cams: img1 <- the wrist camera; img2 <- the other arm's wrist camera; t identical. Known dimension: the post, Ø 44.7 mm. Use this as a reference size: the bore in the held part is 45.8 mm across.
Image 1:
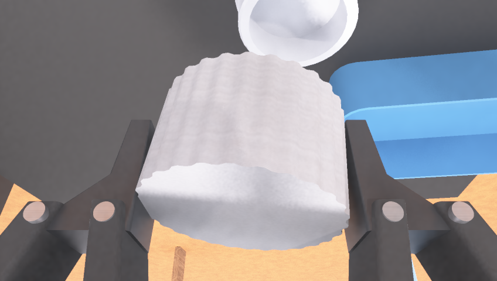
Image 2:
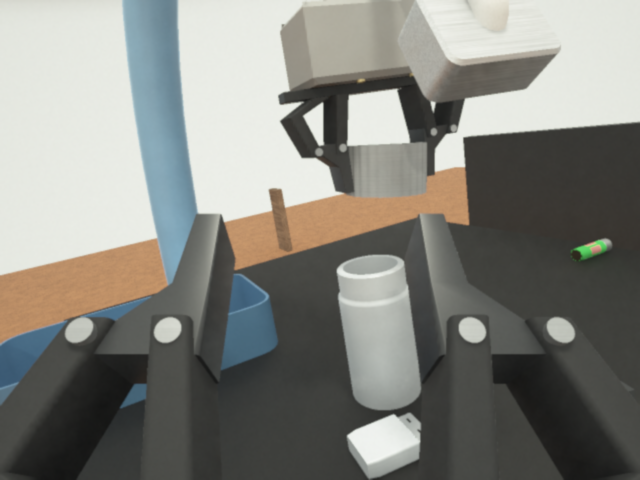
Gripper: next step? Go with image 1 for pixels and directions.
Swing the held part's back end 6 deg right, pivoting on its leading end. Shift the held part 16.5 mm right and 3.6 mm to the far side. Then slide it straight on.
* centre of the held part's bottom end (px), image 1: (253, 119)
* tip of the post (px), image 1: (297, 25)
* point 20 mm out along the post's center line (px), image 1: (302, 63)
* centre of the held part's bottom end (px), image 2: (385, 192)
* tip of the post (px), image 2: (370, 265)
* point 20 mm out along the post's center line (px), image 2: (366, 236)
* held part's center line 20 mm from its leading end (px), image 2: (385, 161)
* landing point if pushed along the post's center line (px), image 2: (393, 259)
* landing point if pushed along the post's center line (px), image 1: (252, 22)

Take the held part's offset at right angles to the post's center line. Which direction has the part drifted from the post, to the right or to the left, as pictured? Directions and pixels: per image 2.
It has drifted to the right.

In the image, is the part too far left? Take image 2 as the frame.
No
